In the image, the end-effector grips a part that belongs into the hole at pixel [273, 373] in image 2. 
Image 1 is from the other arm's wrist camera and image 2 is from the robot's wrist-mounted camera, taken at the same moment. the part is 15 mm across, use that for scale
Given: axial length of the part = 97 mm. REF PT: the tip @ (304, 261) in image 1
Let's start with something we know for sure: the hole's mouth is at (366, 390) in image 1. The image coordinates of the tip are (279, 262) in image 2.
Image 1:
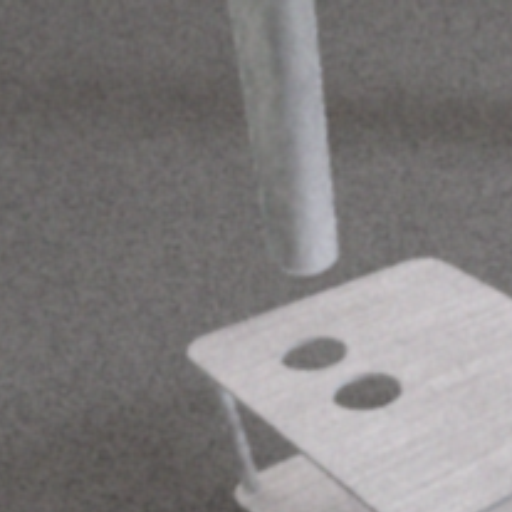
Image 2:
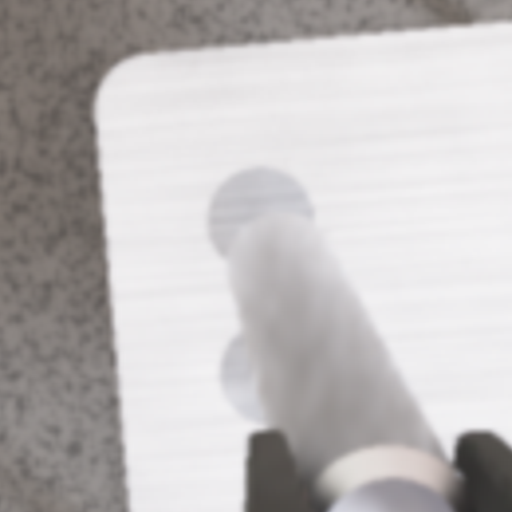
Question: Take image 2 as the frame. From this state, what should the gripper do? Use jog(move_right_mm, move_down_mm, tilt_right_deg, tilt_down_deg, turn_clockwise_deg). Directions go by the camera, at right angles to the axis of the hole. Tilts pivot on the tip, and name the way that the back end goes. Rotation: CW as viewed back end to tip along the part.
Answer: jog(0.9, 18.9, -1, -9, 0)
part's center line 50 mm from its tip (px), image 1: (273, 17)
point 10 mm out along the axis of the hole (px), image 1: (359, 352)
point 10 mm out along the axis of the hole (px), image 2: (277, 383)
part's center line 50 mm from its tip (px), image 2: (322, 370)
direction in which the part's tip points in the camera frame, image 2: [0.00, -0.22, 0.98]
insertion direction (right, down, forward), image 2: [0.03, -0.06, 1.00]
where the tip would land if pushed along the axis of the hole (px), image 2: (268, 249)
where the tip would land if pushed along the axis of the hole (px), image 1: (326, 359)
